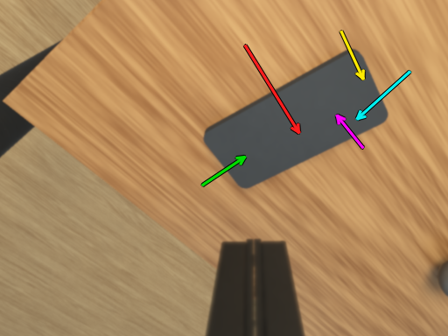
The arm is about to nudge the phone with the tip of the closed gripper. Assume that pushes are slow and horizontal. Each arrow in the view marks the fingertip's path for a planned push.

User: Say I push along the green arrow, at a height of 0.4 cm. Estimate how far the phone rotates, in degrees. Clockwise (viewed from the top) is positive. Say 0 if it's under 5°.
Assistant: 0
